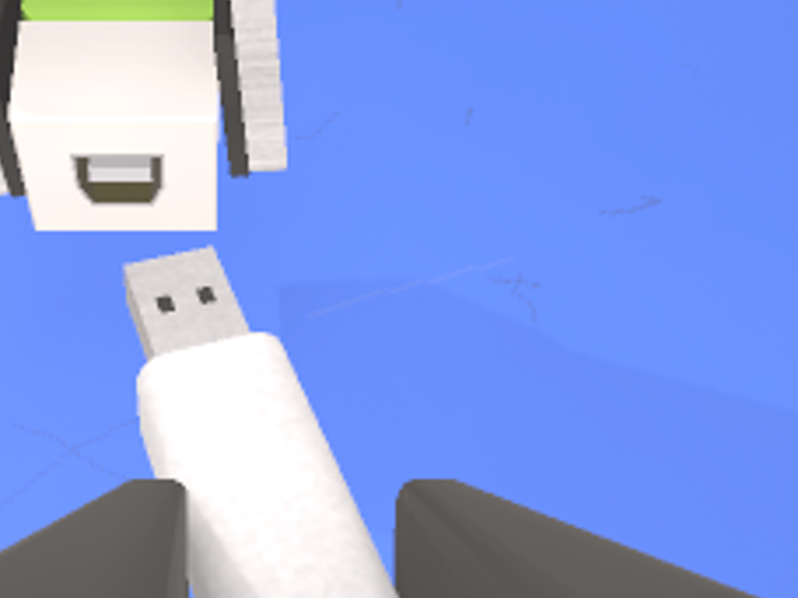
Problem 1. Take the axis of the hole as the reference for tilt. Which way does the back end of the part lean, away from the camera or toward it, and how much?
Toward the camera, 13 degrees.

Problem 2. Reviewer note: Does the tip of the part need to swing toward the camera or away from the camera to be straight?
The tip needs to swing 13° toward the camera.

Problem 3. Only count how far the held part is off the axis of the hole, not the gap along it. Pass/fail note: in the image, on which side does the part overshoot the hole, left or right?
Right

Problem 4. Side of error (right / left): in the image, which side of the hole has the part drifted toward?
Right

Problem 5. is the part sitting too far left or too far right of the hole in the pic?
too far right

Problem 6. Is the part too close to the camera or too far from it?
Too close

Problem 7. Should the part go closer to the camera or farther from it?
Farther

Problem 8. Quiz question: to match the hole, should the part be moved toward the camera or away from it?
Away from it

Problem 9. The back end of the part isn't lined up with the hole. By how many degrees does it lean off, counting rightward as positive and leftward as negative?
+16°
